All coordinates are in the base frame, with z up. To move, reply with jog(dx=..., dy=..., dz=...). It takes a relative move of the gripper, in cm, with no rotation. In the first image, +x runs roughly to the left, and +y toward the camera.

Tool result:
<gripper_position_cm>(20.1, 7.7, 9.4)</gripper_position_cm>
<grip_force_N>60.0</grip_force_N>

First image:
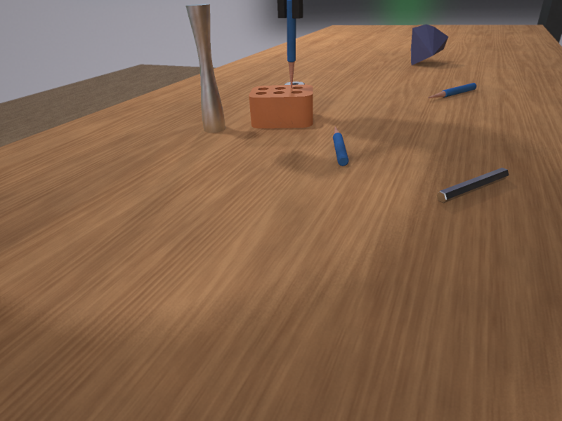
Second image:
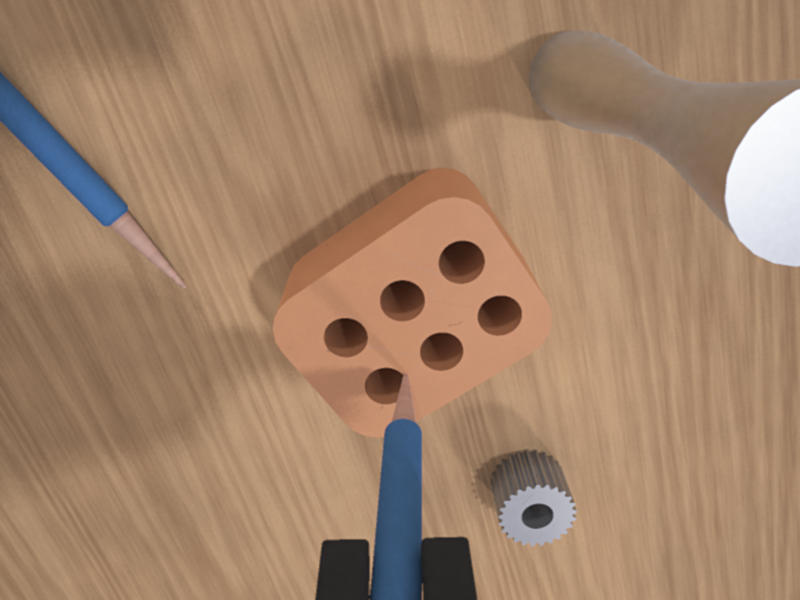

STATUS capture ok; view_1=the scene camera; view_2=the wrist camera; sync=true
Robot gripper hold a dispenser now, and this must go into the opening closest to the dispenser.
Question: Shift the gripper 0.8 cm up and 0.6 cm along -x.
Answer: jog(dx=-0.6, dy=0.0, dz=0.8)

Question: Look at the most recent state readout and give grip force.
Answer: 60.0 N
